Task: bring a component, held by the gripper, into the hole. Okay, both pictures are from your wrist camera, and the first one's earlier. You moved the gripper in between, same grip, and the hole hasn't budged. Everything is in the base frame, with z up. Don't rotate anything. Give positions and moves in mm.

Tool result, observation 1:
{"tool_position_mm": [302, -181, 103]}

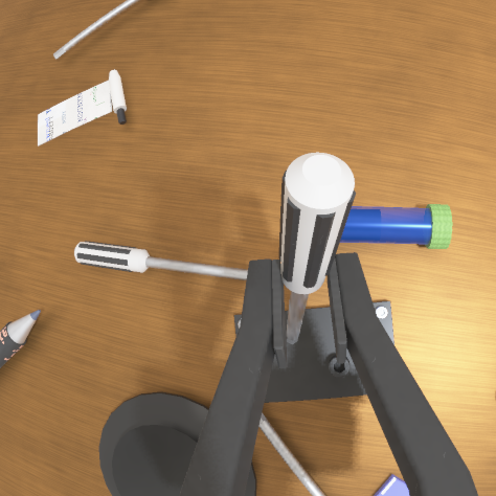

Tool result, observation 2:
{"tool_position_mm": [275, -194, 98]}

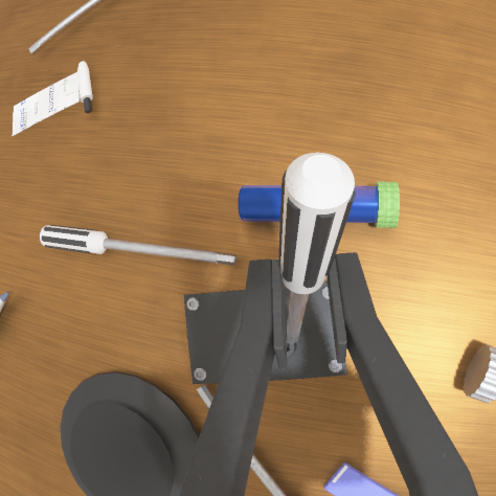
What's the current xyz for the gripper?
[275, -194, 98]

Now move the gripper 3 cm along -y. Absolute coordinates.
[275, -224, 98]
